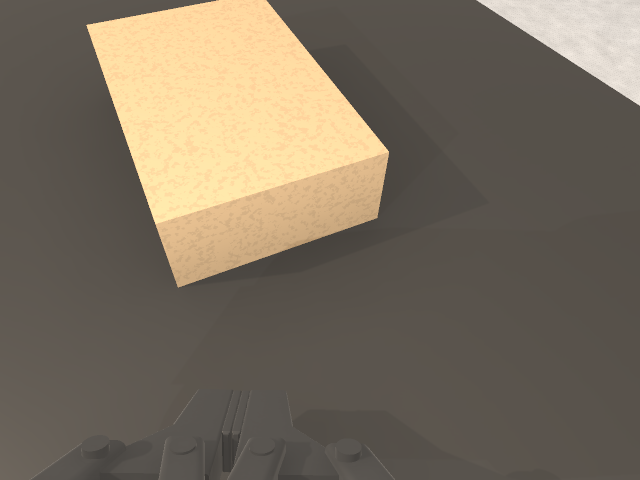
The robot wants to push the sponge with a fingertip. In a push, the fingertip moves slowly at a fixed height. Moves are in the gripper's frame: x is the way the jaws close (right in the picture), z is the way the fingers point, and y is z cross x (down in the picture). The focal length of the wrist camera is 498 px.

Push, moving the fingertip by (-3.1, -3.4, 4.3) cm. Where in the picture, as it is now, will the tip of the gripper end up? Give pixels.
(154, 220)

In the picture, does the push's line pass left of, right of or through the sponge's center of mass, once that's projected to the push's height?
Left of it

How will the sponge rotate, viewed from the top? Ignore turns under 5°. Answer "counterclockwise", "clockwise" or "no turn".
clockwise
